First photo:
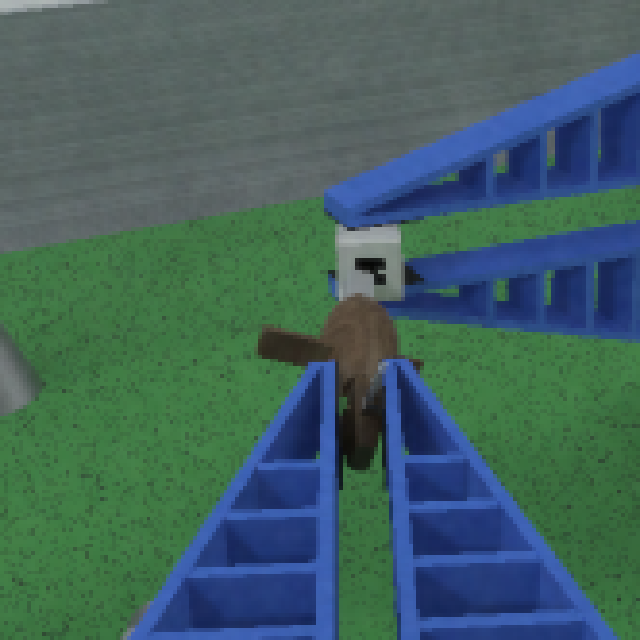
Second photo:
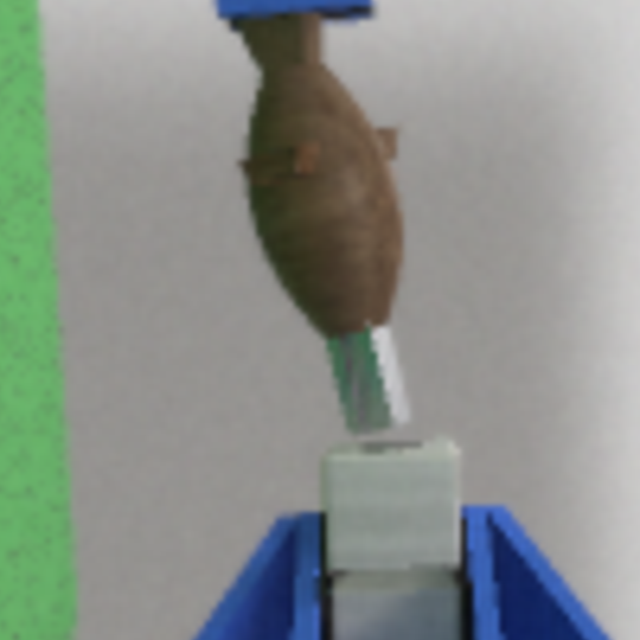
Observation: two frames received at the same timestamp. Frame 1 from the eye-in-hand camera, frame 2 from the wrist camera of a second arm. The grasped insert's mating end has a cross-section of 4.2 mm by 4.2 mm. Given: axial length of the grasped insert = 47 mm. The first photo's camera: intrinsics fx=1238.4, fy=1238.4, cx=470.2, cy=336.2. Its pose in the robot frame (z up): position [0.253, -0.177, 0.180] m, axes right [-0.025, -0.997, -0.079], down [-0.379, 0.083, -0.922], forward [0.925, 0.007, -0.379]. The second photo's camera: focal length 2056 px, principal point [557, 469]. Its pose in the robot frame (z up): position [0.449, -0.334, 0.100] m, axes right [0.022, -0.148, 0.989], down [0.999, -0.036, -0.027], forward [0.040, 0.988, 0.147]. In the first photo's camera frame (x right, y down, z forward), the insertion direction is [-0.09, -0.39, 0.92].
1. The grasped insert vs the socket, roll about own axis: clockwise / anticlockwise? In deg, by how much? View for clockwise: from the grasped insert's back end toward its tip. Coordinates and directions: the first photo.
Can't tell exactly from this view: probably between 49 degrees clockwise and 12 degrees clockwise. A closer look or another angle would help.

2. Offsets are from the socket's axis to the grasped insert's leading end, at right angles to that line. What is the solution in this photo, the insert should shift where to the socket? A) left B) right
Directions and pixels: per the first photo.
B

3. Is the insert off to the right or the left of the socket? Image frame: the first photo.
It's off to the left.

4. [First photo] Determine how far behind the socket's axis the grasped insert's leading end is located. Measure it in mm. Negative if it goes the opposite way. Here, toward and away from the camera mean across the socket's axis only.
0.8

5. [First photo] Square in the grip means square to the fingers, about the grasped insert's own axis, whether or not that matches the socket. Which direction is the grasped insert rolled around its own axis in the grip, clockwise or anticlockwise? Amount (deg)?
Unclear from this view: probably between 29 degrees clockwise and 8 degrees anticlockwise. A closer look or another angle would help.

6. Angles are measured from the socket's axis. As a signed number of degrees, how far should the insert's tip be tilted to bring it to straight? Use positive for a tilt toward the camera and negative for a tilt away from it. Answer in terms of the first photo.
-12°
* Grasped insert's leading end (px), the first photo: [357, 280]
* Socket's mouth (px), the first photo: [369, 272]
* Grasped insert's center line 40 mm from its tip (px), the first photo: [361, 426]
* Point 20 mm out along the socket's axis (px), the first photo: [372, 315]
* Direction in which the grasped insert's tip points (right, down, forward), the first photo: [-0.09, -0.57, 0.82]
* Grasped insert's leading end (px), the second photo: [380, 429]
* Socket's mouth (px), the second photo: [390, 447]
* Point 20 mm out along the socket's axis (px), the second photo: [382, 209]
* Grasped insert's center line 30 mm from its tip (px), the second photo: [295, 83]
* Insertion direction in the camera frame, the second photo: [0.03, 0.99, 0.11]
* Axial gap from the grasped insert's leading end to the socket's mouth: 1.4 mm
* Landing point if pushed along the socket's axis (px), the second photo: [381, 444]
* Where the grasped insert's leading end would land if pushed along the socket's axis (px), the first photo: [357, 277]
